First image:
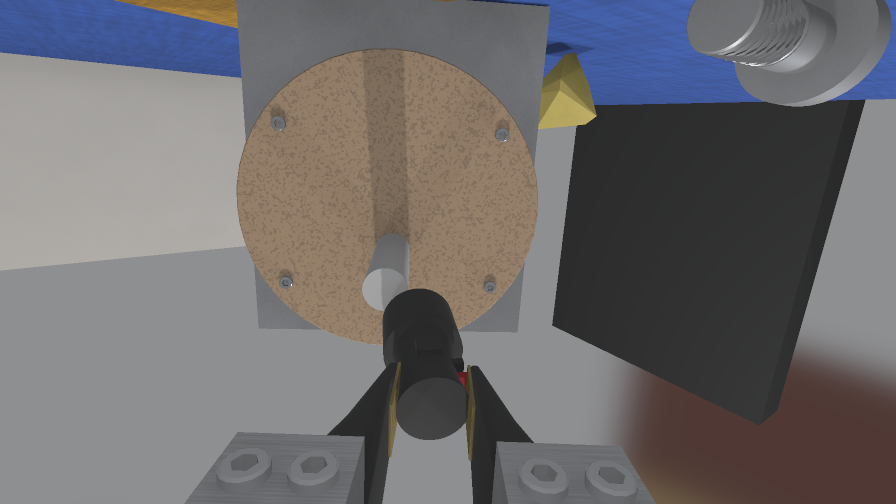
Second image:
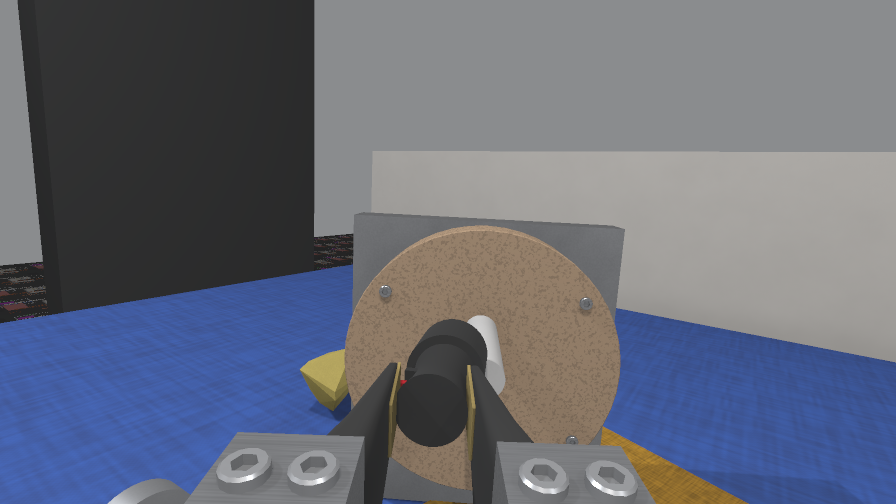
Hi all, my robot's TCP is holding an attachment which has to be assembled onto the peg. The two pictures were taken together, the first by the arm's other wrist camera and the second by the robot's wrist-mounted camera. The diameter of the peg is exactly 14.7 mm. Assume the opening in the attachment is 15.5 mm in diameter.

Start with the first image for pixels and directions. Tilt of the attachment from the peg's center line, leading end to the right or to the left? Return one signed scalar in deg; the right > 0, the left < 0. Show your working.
Leading end at (417, 319)
30 mm back along its center line: (427, 374)
If it were straight, that would be at (418, 367)
The difference has a component of 9.8 px to the right
At about 3.8 px/mm, that's 9.8 / 3.8 = 2.6 mm
Its back end leans asin(2.6 / 30) = 5° that way, so its leading end points to the left
=> -5
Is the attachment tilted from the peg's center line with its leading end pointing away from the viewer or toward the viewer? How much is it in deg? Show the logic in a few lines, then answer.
Leading end at (417, 319)
30 mm back along its center line: (427, 374)
If it were straight, that would be at (418, 367)
The difference has a component of 6.5 px away from the viewer
At about 3.41 px/mm, that's 6.5 / 3.41 = 1.9 mm
Its back end leans asin(1.9 / 30) = 4° that way, so its leading end points toward the viewer
=> Toward, 4°
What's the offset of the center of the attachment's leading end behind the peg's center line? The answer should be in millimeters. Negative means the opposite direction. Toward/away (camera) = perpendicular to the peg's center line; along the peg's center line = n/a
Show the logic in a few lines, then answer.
The first image: leading end at (417, 319), peg at (385, 289)
The second image: leading end at (453, 352), peg at (483, 379)
Let g be the gap along the axis, d the offset away from the first image's camera, and s the offset to the right in the first image
s ≈ 11.2 mm
In the first image it looks 7.8 mm out along the axis: 0.35 g + 0.93 d - 0.1 s = 7.8
In the second image it looks -9.1 mm out along the axis: 0.43 g - 0.89 d - 0.15 s = -9.1
Solving: g = 1.5 mm, d = 9.0 mm
=> +9.0
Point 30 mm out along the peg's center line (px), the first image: (377, 330)
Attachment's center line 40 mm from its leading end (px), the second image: (433, 403)
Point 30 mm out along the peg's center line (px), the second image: (486, 428)
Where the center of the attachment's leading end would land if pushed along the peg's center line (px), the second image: (453, 350)
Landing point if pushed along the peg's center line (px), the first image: (417, 317)
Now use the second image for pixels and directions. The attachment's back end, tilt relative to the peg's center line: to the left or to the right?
Left
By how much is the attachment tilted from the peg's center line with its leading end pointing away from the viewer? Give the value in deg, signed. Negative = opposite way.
+4
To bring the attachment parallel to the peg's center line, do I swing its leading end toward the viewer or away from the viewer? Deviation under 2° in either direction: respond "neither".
Toward
